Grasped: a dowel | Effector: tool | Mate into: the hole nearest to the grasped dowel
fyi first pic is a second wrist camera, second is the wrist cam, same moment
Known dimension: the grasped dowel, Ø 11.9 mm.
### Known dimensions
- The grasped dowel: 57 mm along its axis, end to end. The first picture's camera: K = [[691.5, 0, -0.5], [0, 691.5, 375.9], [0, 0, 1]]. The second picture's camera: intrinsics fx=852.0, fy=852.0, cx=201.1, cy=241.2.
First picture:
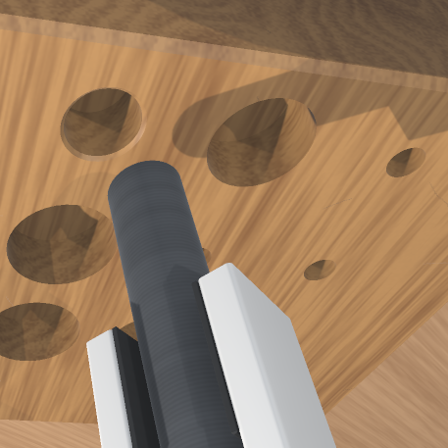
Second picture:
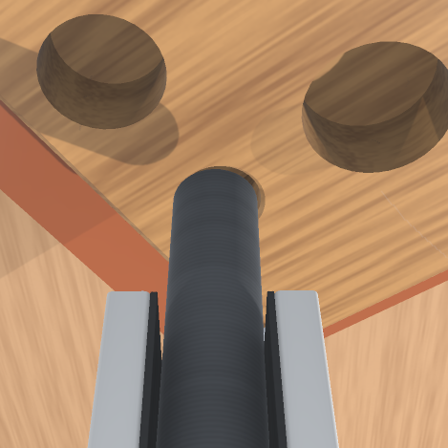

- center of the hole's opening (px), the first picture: (103, 126)
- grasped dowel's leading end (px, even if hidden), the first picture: (143, 187)
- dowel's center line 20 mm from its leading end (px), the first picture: (166, 278)
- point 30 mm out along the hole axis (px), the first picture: (131, 260)
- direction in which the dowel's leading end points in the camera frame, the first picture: [-0.06, -0.82, 0.57]
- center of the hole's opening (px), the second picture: (219, 202)
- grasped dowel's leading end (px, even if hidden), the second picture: (215, 199)
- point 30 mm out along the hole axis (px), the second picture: (222, 345)
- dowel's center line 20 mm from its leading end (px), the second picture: (214, 298)
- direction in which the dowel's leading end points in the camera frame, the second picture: [0.02, -0.66, 0.75]
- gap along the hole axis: 9.3 mm
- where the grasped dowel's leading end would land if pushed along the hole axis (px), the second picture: (214, 161)
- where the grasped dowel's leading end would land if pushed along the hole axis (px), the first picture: (134, 150)
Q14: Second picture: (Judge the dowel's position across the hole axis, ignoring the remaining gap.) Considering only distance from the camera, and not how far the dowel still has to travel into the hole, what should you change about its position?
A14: Move it farther from the camera
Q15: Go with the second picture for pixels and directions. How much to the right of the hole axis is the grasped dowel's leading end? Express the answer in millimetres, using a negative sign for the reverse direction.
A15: -0.7
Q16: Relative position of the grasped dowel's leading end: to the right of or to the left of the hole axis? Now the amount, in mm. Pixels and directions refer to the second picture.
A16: 0.7 mm left
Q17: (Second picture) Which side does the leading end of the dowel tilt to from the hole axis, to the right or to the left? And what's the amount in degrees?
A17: 0.7° right
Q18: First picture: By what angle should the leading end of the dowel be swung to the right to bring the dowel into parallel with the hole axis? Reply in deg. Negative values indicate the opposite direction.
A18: 0.6
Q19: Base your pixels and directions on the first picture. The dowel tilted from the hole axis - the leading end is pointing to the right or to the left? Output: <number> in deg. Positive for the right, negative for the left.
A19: -0.6
